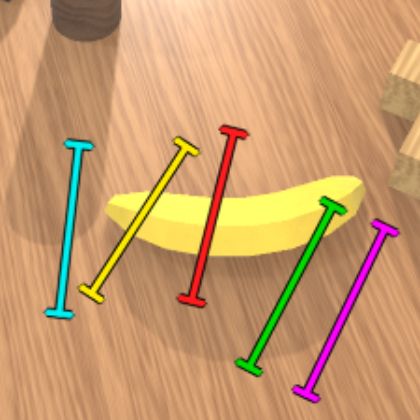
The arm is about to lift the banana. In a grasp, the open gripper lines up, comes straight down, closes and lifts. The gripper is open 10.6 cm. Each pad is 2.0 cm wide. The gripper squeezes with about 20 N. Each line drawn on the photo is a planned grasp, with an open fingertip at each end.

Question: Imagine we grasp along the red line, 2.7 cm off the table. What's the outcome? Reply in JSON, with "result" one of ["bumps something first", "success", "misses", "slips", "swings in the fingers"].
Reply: {"result": "slips"}
